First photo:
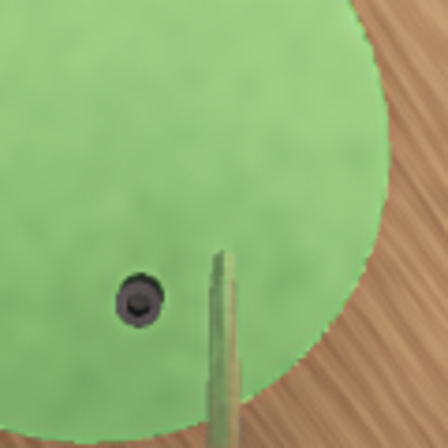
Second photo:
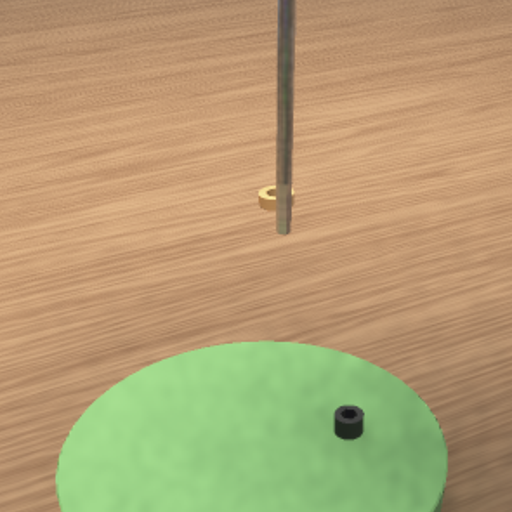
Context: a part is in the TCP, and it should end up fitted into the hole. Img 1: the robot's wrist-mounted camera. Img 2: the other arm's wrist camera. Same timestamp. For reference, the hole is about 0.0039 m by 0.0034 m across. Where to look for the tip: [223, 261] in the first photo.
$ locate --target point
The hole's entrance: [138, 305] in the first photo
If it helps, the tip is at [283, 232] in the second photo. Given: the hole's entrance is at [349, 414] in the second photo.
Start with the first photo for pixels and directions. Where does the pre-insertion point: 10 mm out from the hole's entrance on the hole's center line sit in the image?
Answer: [132, 326]
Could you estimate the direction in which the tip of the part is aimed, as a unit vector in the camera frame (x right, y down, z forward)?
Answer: [-0.01, -0.17, 0.99]
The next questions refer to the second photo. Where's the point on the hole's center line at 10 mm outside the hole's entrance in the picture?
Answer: [350, 376]
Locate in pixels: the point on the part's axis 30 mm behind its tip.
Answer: [285, 64]
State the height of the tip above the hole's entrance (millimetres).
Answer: 35.0 mm
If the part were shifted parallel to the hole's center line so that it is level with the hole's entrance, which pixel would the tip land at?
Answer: [288, 375]
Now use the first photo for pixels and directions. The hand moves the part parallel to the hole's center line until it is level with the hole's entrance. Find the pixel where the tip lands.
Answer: [231, 196]
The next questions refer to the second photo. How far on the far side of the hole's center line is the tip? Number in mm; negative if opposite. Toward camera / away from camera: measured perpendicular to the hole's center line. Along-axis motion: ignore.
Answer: 15.2
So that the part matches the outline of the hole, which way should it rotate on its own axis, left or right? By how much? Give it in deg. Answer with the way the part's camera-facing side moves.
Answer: Unclear from this view: probably between 24 degrees left and 15 degrees right. A closer look or another angle would help.
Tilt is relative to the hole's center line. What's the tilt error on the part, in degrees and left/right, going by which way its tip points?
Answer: 3° left
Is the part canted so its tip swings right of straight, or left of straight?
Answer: Left
